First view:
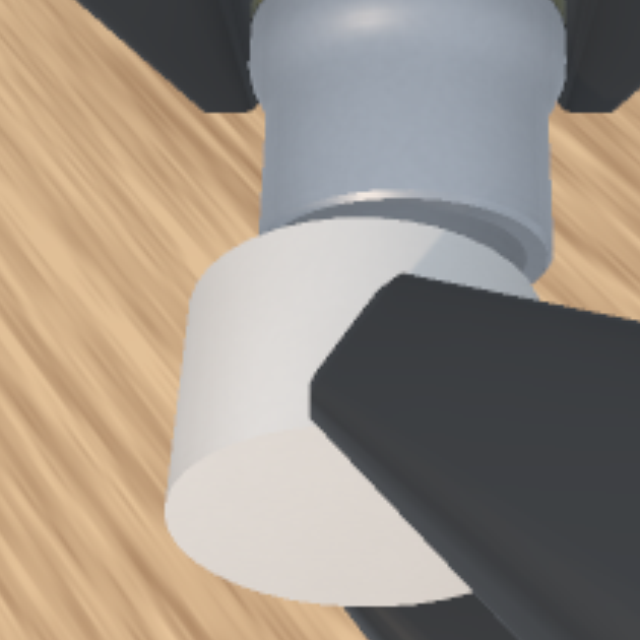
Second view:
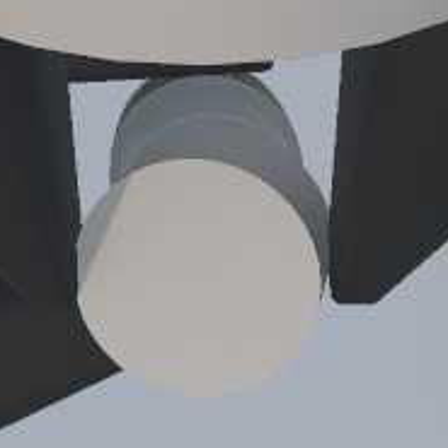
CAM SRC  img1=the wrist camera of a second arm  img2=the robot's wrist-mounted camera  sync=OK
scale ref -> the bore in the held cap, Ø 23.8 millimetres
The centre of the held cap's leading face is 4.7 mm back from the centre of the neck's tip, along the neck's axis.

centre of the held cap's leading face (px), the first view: (366, 321)
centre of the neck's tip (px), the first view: (405, 260)
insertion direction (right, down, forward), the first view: [0.01, -0.86, 0.51]
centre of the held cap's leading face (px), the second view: (220, 238)
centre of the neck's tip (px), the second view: (210, 205)
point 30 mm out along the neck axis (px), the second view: (219, 275)
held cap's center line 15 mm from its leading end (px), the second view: (198, 275)
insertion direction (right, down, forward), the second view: [-0.02, -0.30, 0.95]
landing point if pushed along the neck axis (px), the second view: (218, 228)
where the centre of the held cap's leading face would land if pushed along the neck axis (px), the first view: (367, 265)
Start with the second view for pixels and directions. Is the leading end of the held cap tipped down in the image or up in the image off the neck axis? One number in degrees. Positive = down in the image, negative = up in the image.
-1
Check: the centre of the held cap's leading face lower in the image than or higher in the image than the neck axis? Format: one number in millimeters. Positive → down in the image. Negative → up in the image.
3
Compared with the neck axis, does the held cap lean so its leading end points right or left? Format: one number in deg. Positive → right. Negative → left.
11
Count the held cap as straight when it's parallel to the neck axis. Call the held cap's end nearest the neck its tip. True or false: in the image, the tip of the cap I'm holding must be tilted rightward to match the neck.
False
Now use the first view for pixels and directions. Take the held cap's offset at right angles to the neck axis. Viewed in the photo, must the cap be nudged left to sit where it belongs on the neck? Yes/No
No
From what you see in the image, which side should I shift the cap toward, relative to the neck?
The right
